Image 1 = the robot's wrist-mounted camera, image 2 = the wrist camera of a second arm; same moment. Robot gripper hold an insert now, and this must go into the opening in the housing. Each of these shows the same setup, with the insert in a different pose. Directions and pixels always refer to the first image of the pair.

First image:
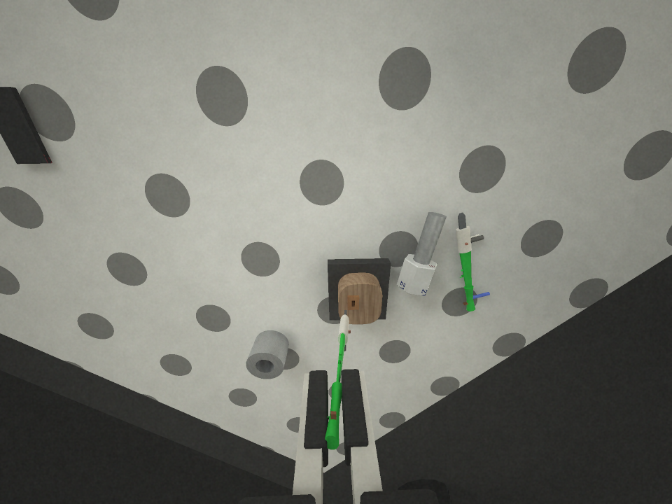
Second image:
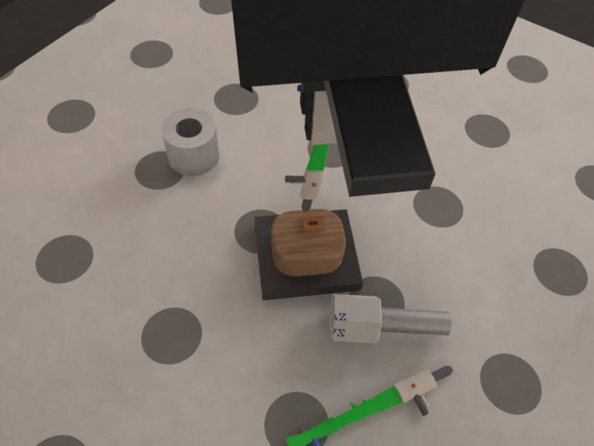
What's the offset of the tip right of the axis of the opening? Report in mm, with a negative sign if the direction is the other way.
-5
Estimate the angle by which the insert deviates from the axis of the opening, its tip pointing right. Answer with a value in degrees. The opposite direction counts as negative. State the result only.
5
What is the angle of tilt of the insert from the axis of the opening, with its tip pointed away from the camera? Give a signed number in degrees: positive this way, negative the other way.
7

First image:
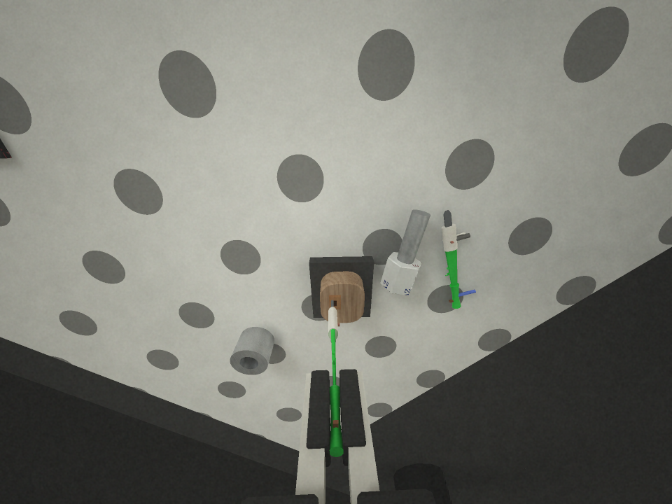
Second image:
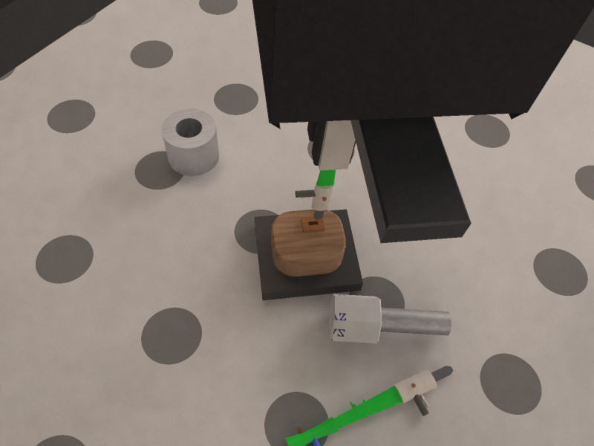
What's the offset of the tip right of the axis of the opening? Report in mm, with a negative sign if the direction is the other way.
-2
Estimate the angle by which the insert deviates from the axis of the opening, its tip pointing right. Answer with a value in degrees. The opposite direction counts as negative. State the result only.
-1
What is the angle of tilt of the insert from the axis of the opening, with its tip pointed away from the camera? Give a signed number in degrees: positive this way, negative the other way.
2

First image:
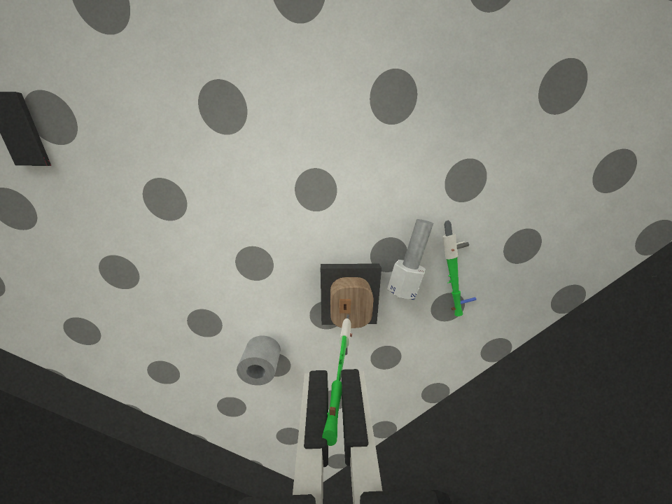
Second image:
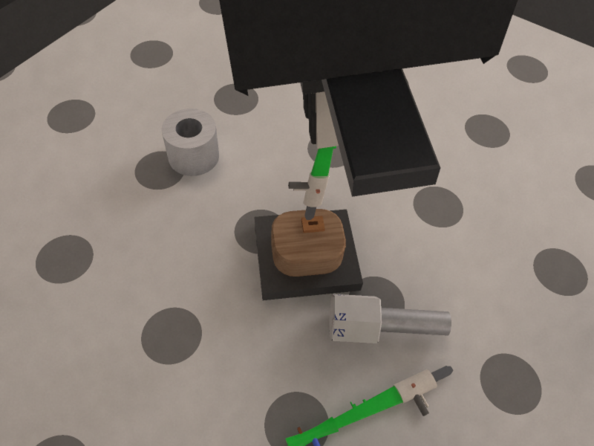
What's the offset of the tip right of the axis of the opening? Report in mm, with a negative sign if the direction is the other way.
1
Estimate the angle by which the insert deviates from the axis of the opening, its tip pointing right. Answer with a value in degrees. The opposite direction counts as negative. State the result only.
8
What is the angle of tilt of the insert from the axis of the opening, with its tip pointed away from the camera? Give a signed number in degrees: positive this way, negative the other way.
9

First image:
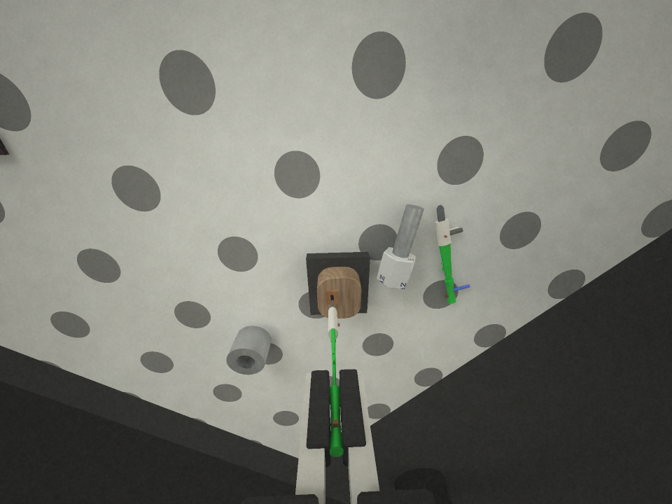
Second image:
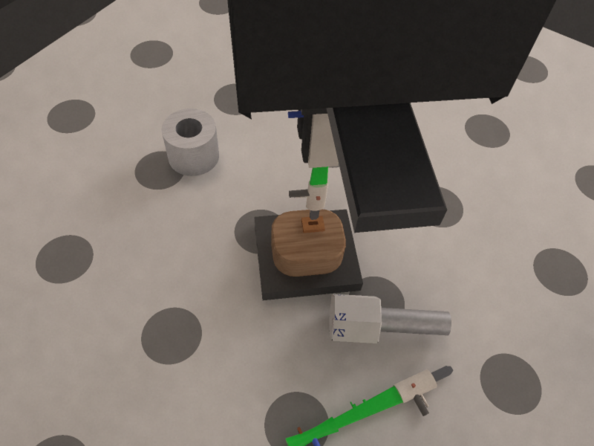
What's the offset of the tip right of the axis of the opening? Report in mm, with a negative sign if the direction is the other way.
0
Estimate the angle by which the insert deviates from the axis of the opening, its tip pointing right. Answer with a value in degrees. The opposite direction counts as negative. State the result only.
0
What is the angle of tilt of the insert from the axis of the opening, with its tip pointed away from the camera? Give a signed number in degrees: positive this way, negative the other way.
0

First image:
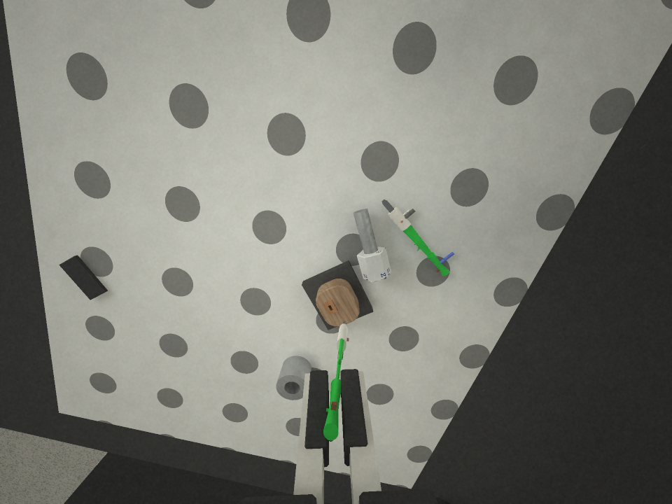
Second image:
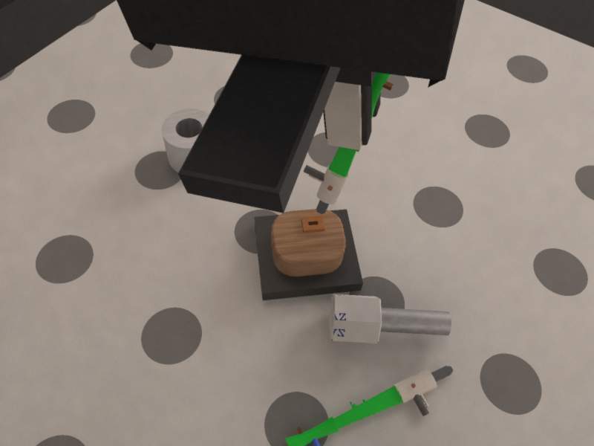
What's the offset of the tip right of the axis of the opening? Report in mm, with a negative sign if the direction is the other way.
9
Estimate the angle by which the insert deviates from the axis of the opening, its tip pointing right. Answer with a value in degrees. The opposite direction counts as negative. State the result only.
4
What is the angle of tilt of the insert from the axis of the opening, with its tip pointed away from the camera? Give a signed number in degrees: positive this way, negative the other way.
9
